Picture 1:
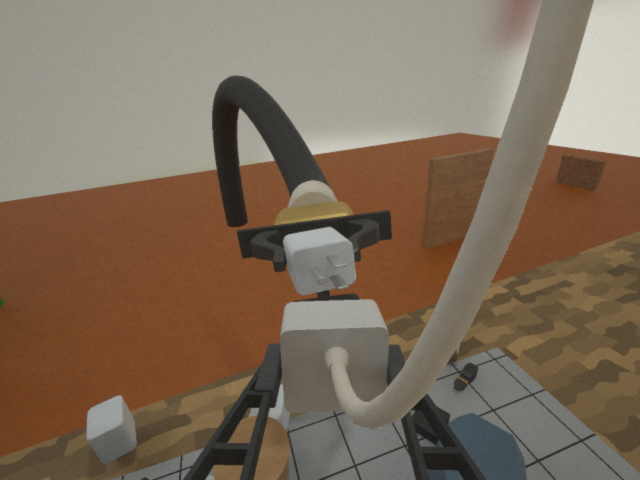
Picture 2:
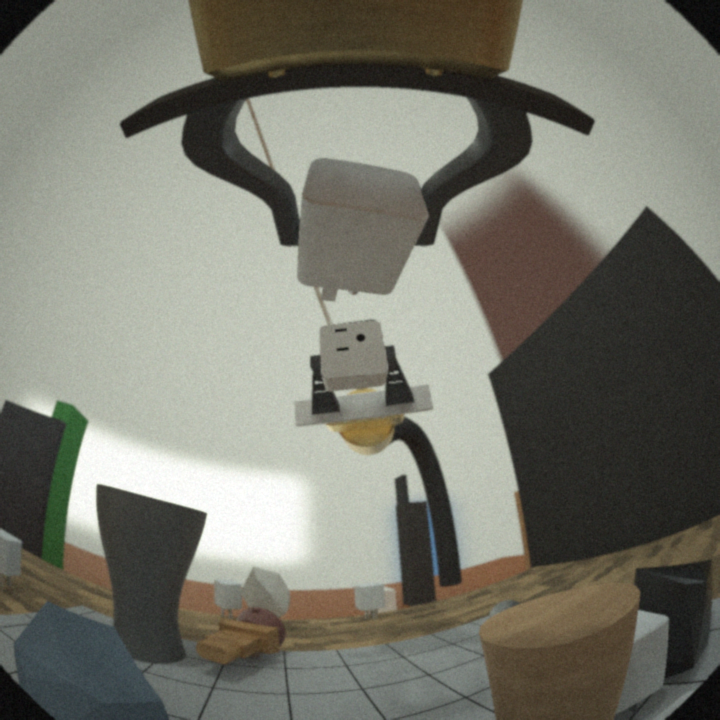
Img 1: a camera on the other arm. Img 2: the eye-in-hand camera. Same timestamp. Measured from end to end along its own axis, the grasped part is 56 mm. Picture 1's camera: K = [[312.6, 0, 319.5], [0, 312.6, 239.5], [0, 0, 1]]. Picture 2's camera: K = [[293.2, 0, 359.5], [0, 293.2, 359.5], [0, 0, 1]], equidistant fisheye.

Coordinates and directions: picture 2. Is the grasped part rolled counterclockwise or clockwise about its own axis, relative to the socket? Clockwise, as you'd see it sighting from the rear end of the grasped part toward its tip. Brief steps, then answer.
Across its tip, its midline runs from (322, 288) to (357, 292)
Matched to the socket, that would run from (322, 289) to (357, 290)
So it's rolled about 6° clockwise
Answer: Clockwise
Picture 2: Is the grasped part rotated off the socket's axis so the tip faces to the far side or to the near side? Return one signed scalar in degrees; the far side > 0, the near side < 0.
2
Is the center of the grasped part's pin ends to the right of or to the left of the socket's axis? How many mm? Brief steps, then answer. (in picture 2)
Tip at (340, 290), socket at (350, 338)
Gap along the axis ≈ 43.6 mm
Pushed straight in, it lands at (344, 338)
Its miss has a component of 6.1 px left
Scale that way ≈ 1.73 px/mm
Offset = 6.1 / 1.73 = 3.5 mm
Answer: 3.5 mm left
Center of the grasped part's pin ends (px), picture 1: (332, 279)
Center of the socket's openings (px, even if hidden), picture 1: (332, 324)
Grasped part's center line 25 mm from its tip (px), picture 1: (321, 264)
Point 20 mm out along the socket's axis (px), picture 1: (329, 301)
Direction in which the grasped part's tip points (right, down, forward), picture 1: [0.23, 0.24, -0.94]
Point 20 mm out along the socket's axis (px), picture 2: (349, 319)
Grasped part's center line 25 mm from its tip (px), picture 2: (349, 251)
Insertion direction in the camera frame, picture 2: [0.00, 0.44, 0.90]
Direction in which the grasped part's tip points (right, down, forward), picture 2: [-0.20, 0.41, 0.89]
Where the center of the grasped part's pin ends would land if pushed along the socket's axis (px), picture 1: (340, 323)
